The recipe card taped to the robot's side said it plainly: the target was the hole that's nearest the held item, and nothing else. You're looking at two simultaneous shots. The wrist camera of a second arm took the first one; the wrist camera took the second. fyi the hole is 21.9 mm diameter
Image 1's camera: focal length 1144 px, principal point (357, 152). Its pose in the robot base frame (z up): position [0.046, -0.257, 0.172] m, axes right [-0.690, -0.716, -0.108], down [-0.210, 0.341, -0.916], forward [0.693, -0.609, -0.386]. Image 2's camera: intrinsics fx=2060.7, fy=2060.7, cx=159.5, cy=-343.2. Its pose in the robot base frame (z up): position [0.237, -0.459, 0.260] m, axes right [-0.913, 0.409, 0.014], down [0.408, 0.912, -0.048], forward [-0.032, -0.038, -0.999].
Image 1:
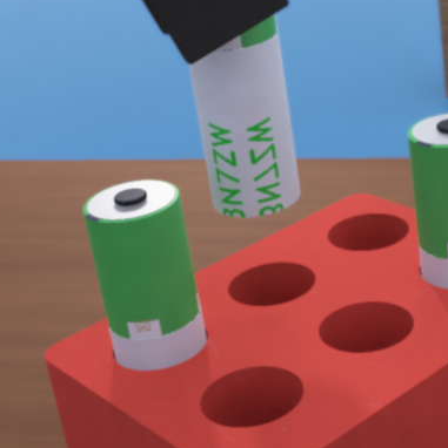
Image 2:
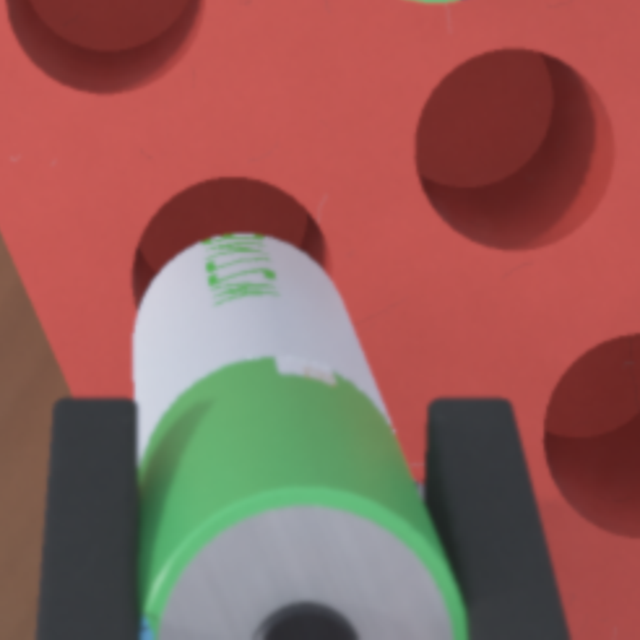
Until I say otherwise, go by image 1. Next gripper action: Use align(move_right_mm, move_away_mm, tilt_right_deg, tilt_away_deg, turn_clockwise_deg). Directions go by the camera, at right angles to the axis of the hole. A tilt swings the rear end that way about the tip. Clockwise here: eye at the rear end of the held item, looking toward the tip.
align(0.4, -0.1, 0, 0, 0)
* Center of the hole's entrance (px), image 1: (271, 283)
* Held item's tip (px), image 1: (257, 199)
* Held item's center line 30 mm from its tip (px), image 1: (238, 82)
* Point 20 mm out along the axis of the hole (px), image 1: (260, 211)
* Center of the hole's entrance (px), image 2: (232, 278)
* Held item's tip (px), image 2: (242, 342)
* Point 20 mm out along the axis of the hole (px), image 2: (242, 329)
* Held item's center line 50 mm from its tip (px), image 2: (281, 538)
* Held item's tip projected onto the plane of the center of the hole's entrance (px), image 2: (230, 281)
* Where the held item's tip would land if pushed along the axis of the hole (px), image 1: (270, 283)
